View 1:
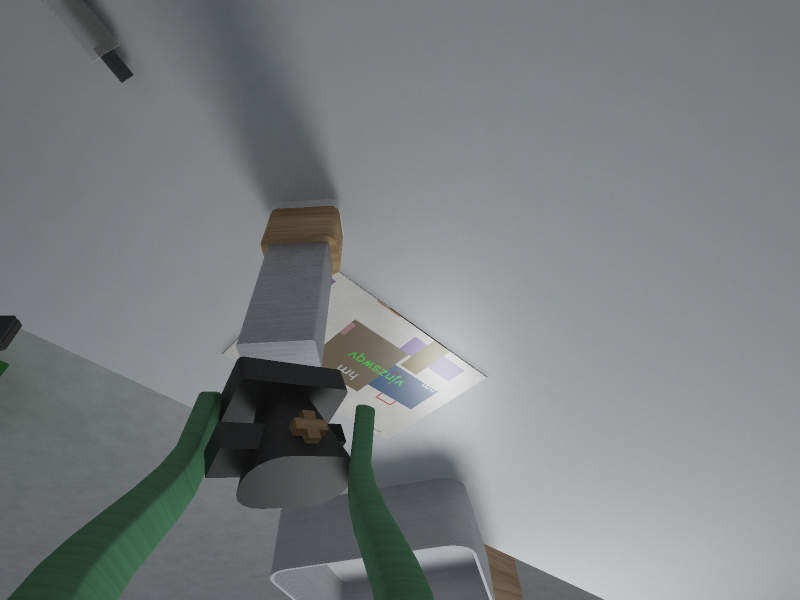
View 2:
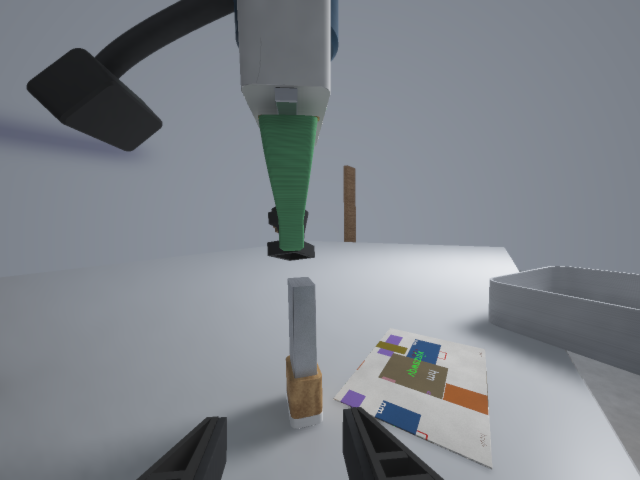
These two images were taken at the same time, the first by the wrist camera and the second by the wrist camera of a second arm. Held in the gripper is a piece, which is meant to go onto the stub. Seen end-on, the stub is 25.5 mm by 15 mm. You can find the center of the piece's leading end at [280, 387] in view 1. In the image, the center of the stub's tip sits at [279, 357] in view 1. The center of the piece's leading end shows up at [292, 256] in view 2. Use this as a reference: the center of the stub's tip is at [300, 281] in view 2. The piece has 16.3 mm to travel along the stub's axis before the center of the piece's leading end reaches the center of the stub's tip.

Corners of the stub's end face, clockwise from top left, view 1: [235, 344], [314, 339], [321, 370], [246, 375]
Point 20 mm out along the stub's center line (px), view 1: [269, 407]
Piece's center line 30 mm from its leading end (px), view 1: [298, 476]
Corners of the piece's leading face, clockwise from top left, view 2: [266, 255], [297, 251], [315, 257], [289, 261]
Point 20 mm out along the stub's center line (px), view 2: [299, 251]
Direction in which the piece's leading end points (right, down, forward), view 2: [0.07, 0.97, -0.22]
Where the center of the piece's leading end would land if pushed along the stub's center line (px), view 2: [293, 280]
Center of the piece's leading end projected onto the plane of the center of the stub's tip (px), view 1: [288, 348]

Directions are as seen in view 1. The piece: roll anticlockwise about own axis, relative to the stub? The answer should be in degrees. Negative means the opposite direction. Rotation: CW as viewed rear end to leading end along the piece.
-33

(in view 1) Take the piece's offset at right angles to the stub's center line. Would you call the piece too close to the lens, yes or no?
Yes

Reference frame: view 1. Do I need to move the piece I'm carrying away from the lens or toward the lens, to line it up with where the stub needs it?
I need to move it away from the lens.

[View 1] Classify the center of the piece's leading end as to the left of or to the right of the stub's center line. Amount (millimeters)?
Right, 2.0 mm

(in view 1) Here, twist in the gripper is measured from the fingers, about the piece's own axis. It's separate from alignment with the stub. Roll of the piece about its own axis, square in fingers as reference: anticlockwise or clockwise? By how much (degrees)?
Clockwise, 23°

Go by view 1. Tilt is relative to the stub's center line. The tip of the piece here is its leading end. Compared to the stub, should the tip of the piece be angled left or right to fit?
Right.
